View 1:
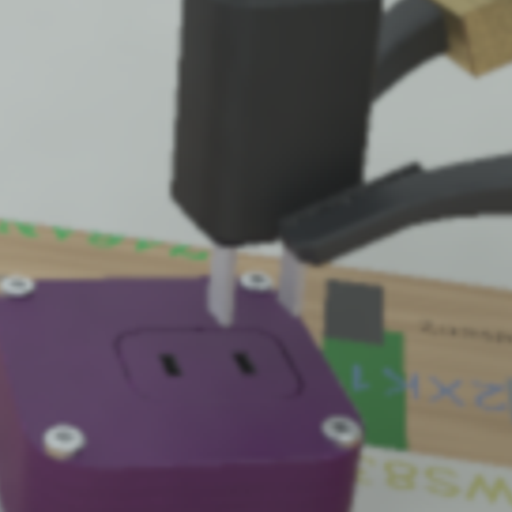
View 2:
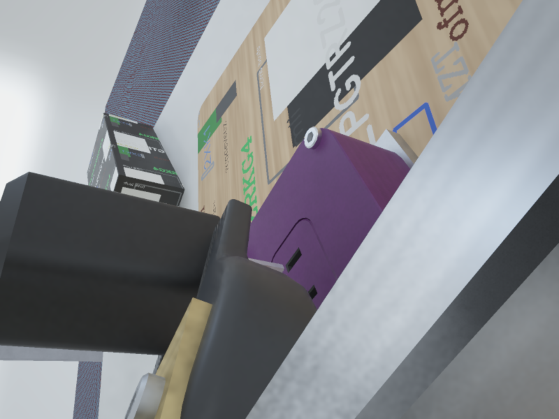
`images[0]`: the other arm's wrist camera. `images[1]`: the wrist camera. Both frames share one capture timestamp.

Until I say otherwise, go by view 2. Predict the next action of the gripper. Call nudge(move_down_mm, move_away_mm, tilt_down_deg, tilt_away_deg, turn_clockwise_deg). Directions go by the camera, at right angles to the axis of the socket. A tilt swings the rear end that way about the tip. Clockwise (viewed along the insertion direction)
nudge(-4.2, 7.0, 2, -1, 8)
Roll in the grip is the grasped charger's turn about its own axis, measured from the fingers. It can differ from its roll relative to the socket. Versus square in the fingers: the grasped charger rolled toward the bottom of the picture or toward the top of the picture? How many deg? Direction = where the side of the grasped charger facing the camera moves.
Up, 0.7°
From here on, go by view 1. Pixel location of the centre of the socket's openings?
[207, 363]
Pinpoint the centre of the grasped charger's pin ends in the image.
[254, 313]
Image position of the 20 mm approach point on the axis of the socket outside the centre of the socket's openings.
[220, 257]
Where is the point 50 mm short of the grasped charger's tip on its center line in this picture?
[278, 30]
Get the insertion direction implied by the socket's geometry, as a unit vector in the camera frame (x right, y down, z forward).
[-0.06, 0.91, 0.41]
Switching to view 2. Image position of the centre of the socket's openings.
[300, 278]
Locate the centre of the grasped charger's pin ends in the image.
[287, 294]
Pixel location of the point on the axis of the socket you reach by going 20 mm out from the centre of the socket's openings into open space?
[231, 269]
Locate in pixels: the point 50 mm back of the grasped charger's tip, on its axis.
[57, 259]
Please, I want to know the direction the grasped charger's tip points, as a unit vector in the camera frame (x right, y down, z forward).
[0.84, 0.22, 0.49]
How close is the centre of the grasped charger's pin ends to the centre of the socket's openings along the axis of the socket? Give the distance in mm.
8 mm
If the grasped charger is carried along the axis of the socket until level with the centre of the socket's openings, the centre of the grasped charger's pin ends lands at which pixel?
[314, 297]
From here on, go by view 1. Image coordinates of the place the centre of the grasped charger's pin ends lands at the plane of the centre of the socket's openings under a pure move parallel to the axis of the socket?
[249, 355]
